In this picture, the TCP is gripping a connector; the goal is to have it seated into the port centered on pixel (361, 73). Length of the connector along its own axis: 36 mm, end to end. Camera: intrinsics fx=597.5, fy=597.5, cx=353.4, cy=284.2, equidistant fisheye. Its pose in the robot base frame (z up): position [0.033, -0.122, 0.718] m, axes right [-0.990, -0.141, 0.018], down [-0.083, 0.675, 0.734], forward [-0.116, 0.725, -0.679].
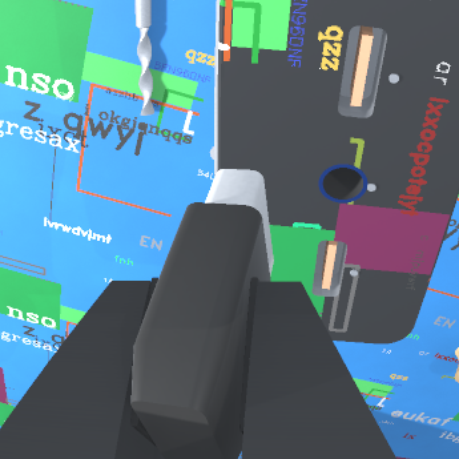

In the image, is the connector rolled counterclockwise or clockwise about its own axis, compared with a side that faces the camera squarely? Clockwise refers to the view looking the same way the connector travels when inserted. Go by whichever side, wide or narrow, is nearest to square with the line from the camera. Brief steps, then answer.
Across its leading end, its midline runs from x=224, y=218 to x=269, y=221
Square to the camera, that would run from x=224, y=213 to x=268, y=226
So it's rolled about 19° counterclockwise
Answer: Counterclockwise
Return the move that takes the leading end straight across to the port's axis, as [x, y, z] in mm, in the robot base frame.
[-17.5, -6.4, 0.0]
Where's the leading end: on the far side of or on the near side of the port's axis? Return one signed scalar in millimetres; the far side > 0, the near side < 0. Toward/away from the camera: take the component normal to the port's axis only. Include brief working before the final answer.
Leading end at x=246, y=220, port at x=361, y=73
Gap along the axis ≈ 39.0 mm
Pushed straight in, it lands at x=270, y=92
Its miss has a component of 25.2 px to the far side
Scale that way ≈ 4.4 px/mm
Offset = 25.2 / 4.4 = 5.7 mm
Answer: 5.7
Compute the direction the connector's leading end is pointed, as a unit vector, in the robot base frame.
[-0.10, -0.07, -0.99]
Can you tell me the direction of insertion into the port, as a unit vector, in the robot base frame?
[0.00, 0.00, -1.00]
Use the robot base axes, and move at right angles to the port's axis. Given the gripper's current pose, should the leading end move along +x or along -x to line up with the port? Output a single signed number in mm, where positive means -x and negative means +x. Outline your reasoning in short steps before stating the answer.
Move right ≈ 17.7 mm, along [-1.00, -0.04, 0.00]
Move to the far side ≈ -5.7 mm, along [-0.04, 1.00, 0.00]
x: 17.7 × -1.0 + -5.7 × -0.04 = -17.5 mm
Answer: 17.5
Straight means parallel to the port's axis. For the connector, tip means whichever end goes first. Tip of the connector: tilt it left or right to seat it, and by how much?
Left by 6°
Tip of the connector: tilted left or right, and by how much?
Right by 6°
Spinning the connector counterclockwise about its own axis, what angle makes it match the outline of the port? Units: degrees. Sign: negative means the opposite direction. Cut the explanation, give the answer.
-7
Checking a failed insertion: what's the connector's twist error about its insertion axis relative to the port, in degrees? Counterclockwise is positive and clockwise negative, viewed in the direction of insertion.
7°
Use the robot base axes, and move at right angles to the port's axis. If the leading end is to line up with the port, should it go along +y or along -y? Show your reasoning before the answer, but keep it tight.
Move right ≈ 17.7 mm, along [-1.00, -0.04, 0.00]
Move to the far side ≈ -5.7 mm, along [-0.04, 1.00, 0.00]
y: 17.7 × -0.04 + -5.7 × 1.0 = -6.4 mm
Answer: -y
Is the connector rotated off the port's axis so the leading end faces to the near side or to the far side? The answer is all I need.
Near side
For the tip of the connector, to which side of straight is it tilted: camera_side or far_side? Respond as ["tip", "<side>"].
["tip", "camera_side"]
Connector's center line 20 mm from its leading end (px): x=214, y=329
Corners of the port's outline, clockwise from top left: x=350, y=24, x=388, y=29, x=371, y=119, x=336, y=115
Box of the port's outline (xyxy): [336, 24, 388, 119]
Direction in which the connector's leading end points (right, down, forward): [0.09, -0.77, 0.63]
